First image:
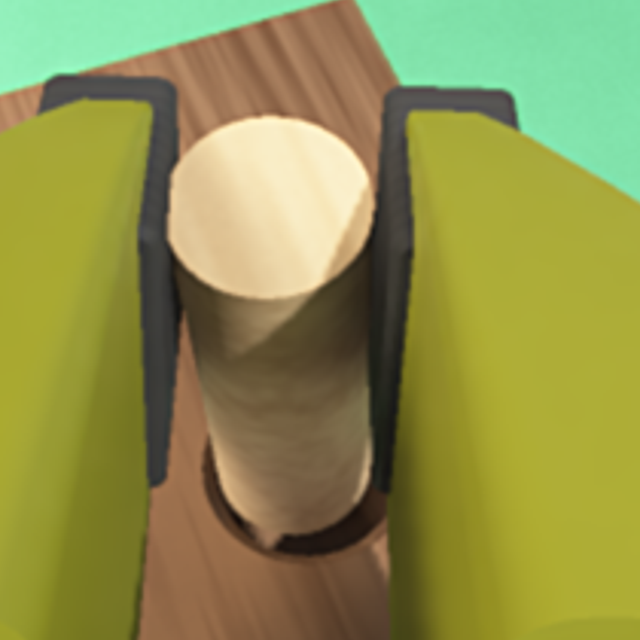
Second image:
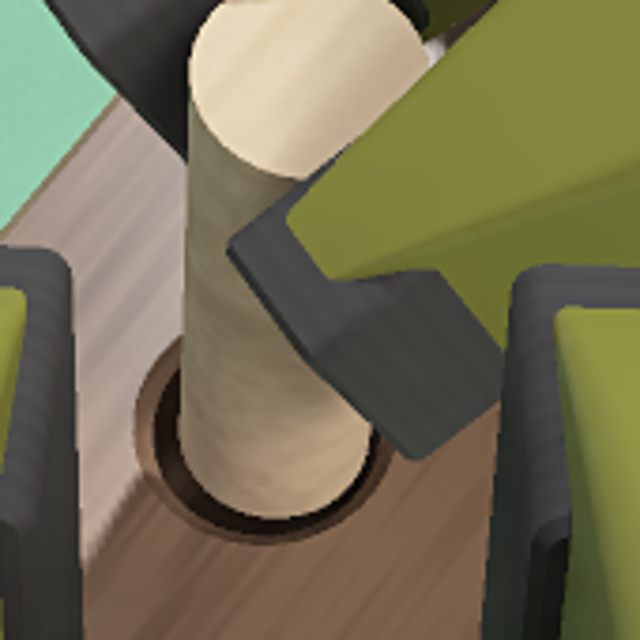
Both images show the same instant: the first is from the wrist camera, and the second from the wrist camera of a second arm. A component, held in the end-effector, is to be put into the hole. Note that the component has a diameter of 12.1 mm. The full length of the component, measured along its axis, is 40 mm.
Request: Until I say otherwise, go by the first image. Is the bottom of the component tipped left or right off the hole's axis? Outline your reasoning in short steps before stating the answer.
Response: Bottom at (294,461)
30 mm back along its center line: (276,287)
If it were straight, that would be at (297,252)
The difference has a component of 19.8 px left
At about 15.69 px/mm, that's 19.8 / 15.69 = 1.3 mm
Its top leans asin(1.3 / 30) = 2° that way, so its bottom points right
Answer: right
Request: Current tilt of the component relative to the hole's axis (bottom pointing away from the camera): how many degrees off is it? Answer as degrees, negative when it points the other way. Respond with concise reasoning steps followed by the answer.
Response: If it were straight, the component would be seen about 26° from end-on
It's seen about 22° from end-on
Its top leans 26 - 22 = 4° closer to the camera, so its bottom points farther from the camera
Answer: 4
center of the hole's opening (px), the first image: (307,466)
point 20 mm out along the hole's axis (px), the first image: (312,338)
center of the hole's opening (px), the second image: (265,423)
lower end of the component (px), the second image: (274,431)
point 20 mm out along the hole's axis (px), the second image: (246,270)
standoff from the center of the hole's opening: 0.7 mm
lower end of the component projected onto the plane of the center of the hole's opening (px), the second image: (274,436)
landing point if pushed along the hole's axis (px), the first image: (294,465)
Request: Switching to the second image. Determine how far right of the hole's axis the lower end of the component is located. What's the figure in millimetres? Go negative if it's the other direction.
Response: 0.5
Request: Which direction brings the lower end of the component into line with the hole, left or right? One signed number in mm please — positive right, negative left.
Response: -0.5
